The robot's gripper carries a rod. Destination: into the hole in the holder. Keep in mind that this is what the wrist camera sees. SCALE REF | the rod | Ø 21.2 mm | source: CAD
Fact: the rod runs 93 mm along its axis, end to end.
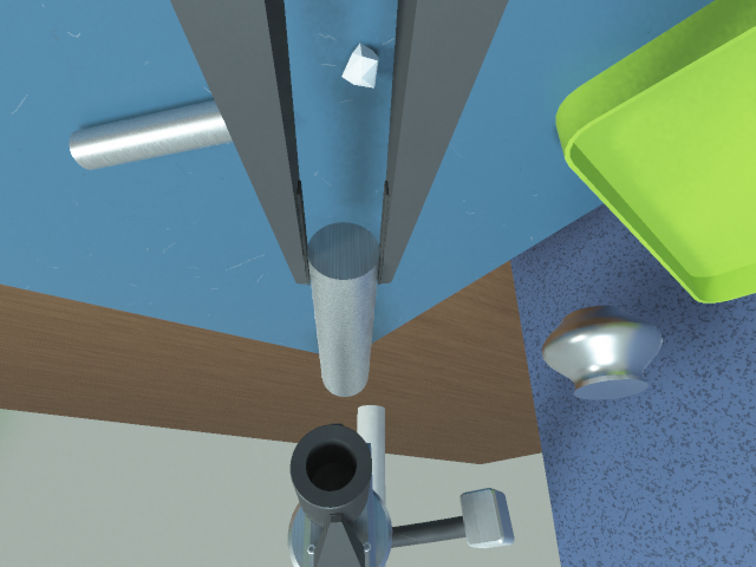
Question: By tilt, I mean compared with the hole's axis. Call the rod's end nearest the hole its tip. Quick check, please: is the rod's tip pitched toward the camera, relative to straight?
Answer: No

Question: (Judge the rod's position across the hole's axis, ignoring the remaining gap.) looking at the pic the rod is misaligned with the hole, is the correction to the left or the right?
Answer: to the left

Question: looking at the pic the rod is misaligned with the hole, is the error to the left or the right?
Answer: to the right

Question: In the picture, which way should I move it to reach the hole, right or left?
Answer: left

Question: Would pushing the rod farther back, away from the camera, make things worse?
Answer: Yes

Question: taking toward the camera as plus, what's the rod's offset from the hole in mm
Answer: -37.2 mm
